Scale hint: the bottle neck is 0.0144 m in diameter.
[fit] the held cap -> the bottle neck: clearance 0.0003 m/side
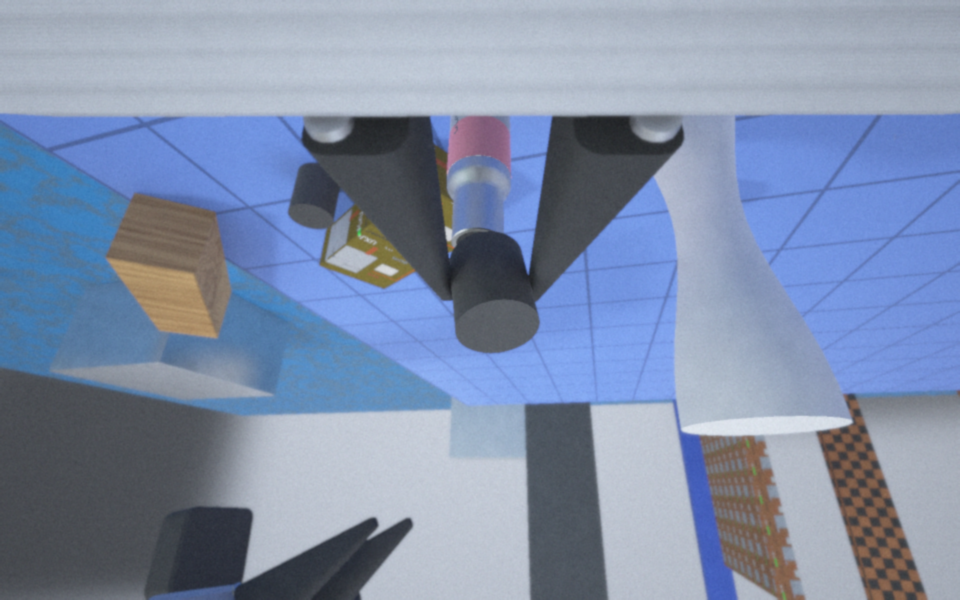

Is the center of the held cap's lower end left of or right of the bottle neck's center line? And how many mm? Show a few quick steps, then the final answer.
Leading end at (485, 259), bottle neck at (477, 243)
Gap along the axis ≈ 5.0 mm
Pushed straight on, it lands at (486, 243)
Its miss has a component of 8.5 px right
Scale that way ≈ 3.65 px/mm
Offset = 8.5 / 3.65 = 2.3 mm
So: 2.3 mm right
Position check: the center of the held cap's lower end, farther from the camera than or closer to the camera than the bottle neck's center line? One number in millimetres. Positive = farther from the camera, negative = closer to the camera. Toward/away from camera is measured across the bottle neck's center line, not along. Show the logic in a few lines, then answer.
Leading end at (485, 259), bottle neck at (477, 243)
Gap along the axis ≈ 5.0 mm
Pushed straight on, it lands at (486, 243)
Its miss has a component of 0.2 px farther from the camera
Scale that way ≈ 1.96 px/mm
Offset = 0.2 / 1.96 = 0.1 mm
So: 0.1
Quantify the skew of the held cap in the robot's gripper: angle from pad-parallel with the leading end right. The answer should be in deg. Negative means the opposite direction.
-7
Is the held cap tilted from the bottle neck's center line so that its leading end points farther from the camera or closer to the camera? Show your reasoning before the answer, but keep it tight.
If it were straight, the held cap would be seen about 60° from end-on
It's seen about 43° from end-on
Its tail end leans 60 - 43 = 17° closer to the camera, so its leading end points farther from the camera
So: Farther
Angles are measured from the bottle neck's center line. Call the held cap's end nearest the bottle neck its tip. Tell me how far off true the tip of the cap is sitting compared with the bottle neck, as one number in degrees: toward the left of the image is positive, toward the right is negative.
7°
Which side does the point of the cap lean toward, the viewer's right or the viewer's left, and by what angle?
The viewer's left, 7°
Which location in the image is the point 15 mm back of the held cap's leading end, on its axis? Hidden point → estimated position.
(492, 300)
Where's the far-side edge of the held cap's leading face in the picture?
(486, 285)
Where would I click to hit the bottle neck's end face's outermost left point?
(451, 243)
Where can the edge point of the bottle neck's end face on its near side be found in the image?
(477, 228)
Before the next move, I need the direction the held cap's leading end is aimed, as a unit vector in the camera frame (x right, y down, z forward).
[-0.10, -0.74, 0.67]
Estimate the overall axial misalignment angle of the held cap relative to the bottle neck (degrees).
19
